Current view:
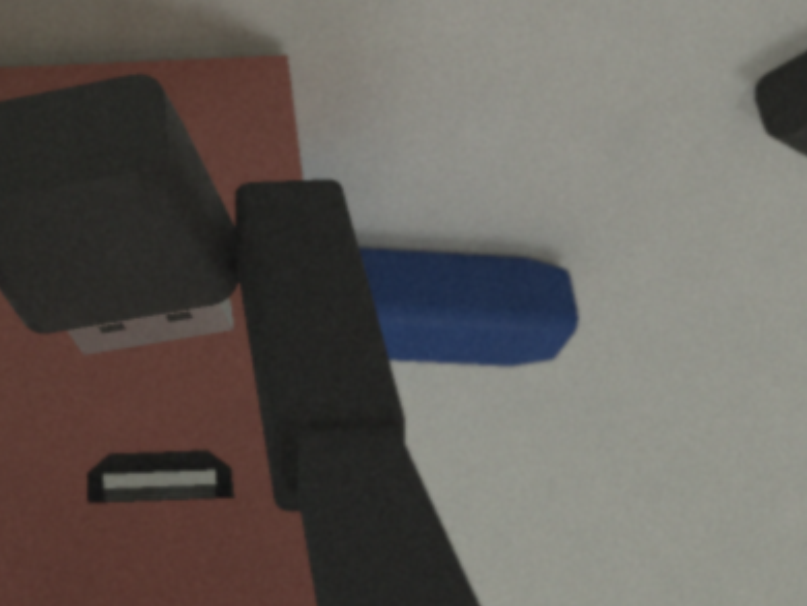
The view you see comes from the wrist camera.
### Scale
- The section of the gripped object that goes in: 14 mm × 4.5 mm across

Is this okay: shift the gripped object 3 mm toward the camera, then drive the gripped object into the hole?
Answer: Not yet. Swing the gripped object's tail end 16 degrees right, pivoting on its tip. Then make that move, and slide it straight in.

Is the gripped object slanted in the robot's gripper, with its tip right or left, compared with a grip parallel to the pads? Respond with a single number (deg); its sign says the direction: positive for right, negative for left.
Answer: 16

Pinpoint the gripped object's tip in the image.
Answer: [157, 321]

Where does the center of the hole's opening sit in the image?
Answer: [159, 476]

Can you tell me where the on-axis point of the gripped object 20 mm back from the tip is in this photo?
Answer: [92, 213]

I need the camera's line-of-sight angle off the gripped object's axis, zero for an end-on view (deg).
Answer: 31

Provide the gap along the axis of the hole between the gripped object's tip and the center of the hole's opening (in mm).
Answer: 26

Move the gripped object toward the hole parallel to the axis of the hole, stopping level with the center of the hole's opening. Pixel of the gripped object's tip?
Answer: [157, 443]
